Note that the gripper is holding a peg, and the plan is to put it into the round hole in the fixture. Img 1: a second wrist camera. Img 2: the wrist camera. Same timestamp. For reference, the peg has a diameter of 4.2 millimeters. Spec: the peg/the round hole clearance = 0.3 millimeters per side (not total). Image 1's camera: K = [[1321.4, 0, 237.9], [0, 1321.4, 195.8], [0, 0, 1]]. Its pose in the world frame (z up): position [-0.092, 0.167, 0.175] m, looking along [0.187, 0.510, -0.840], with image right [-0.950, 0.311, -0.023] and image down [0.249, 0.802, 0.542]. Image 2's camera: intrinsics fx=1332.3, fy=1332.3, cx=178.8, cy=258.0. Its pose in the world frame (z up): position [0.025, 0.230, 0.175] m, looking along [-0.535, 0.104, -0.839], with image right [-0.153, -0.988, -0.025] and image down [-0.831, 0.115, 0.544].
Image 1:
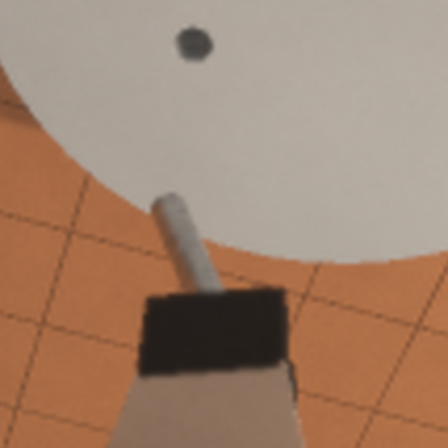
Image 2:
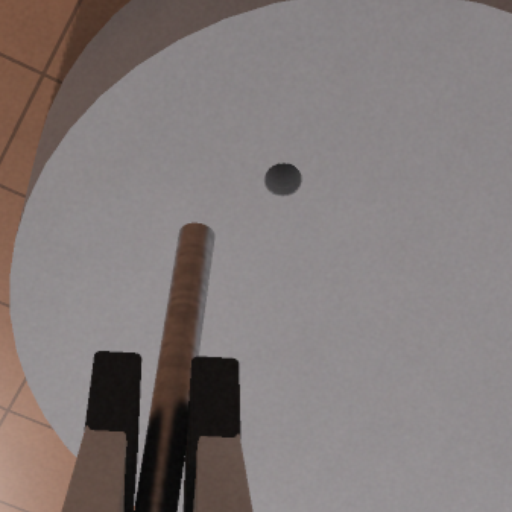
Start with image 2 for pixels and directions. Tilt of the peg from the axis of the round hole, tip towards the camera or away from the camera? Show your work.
If it were straight, the peg would be seen about 32° from end-on
It's seen about 49° from end-on
Its rear end leans 49 - 32 = 17° away from the camera, so its tip points towards the camera
Answer: Towards

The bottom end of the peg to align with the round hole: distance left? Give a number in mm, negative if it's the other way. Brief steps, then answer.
Tip at (196, 234), round hole at (283, 179)
Gap along the axis ≈ 19.9 mm
Pushed straight in, it lands at (199, 151)
Its miss has a component of 83.3 px left
Scale that way ≈ 7.87 px/mm
Offset = 83.3 / 7.87 = 10.6 mm
Answer: -10.6

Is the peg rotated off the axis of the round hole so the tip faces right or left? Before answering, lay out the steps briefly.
Tip at (196, 234)
30 mm back along its center line: (163, 461)
If it were straight, that would be at (192, 401)
The difference has a component of 34.3 px left
At about 10.26 px/mm, that's 34.3 / 10.26 = 3.3 mm
Its rear end leans asin(3.3 / 30) = 6° that way, so its tip points right
Answer: Right

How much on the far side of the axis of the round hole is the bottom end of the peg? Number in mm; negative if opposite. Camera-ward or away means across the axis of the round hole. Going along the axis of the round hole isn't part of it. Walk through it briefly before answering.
Image 2: tip at (196, 234), round hole at (283, 179)
Image 1: tip at (168, 207), round hole at (193, 45)
Let g be the gap along the axis, d the offset away from image 2's camera, and s the offset to the right in image 2
s ≈ -10.6 mm
In image 2 it looks 5.4 mm out along the axis: 0.5 g + 0.87 d + 0.05 s = 5.4
In image 1 it looks 19.1 mm out along the axis: 0.45 g - 0.29 d - 0.84 s = 19.1
Solving: g = 19.7 mm, d = -4.5 mm
Answer: -4.5
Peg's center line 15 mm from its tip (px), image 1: (201, 286)
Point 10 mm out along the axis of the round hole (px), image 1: (188, 82)
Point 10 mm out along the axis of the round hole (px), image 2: (286, 220)
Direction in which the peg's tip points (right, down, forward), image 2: [0.12, -0.76, 0.64]
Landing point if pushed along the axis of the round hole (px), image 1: (178, 123)

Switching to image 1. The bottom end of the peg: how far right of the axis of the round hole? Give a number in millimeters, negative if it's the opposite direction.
-0.6

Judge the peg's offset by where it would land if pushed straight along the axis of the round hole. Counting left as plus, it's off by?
0.6 mm

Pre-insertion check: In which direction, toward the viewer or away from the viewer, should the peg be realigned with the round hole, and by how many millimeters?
Toward the viewer, 11.5 mm
